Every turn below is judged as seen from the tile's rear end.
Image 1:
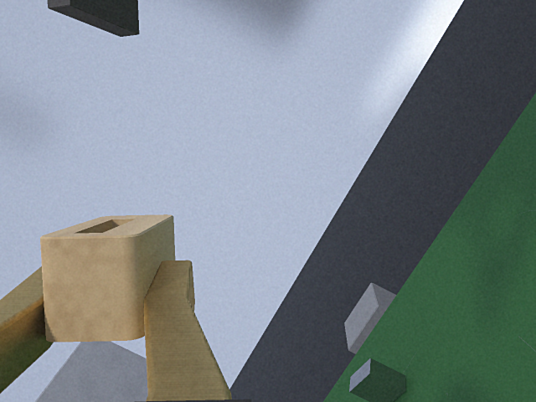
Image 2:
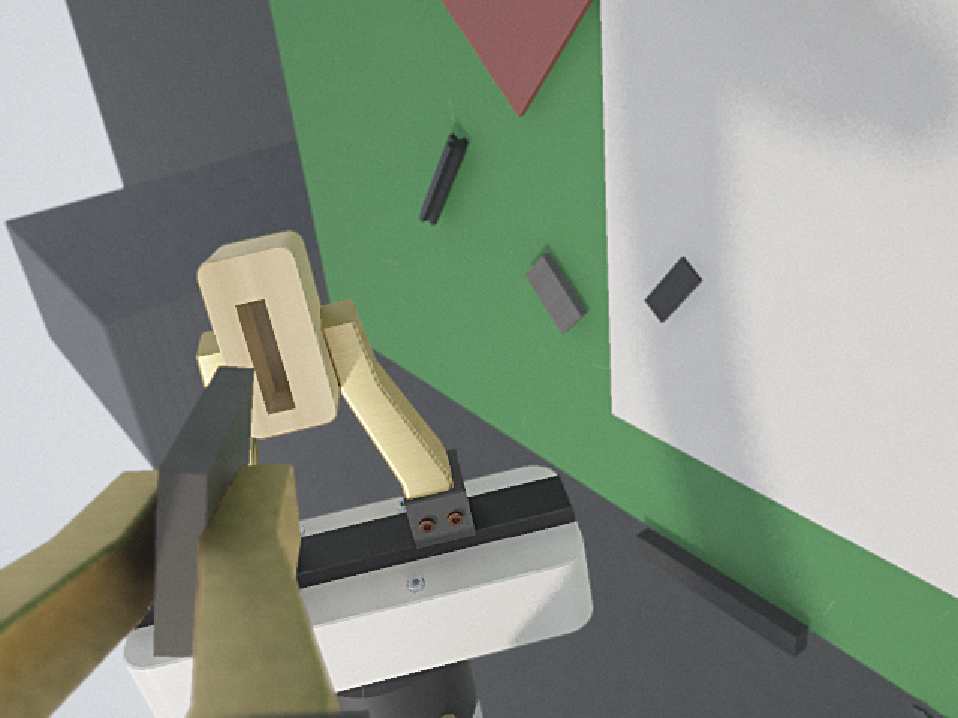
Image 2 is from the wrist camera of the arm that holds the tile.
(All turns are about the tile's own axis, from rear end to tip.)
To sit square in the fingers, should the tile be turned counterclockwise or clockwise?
counterclockwise
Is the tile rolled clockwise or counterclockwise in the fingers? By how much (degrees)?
9° clockwise
